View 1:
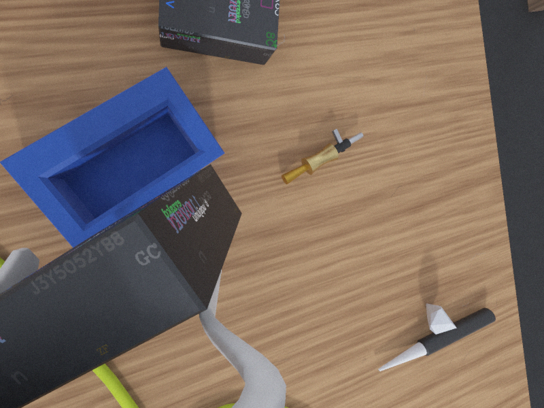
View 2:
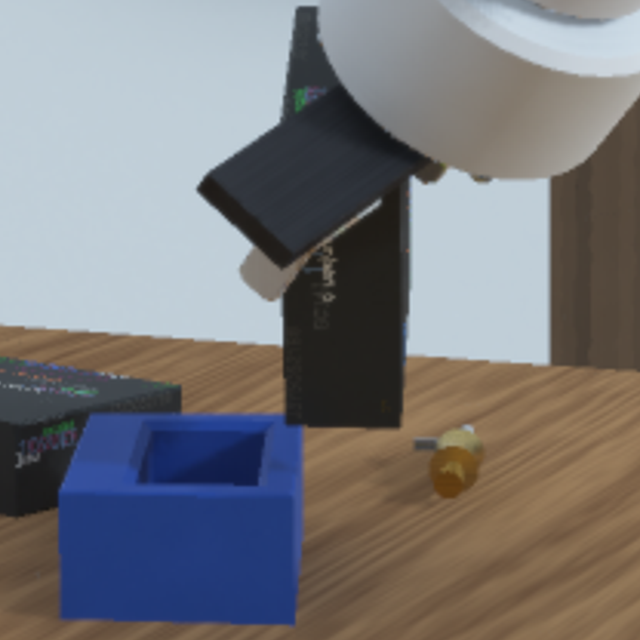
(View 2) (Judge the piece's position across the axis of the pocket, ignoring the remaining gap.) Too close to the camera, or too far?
Too close.
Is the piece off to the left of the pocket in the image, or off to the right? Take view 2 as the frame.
It's off to the right.
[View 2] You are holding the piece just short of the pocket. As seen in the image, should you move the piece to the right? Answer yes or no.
No
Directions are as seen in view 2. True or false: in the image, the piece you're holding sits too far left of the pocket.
False
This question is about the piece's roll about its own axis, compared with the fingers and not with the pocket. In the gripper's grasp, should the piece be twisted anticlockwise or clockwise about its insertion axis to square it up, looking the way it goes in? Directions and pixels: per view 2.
Clockwise
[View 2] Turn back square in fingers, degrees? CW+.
+31°
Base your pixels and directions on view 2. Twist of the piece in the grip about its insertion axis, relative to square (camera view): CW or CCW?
CCW
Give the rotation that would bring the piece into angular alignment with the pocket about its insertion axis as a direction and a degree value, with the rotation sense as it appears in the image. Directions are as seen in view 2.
anticlockwise 2 deg
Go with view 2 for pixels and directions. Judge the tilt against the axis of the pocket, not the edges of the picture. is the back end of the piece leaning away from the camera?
no
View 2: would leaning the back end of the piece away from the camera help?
yes
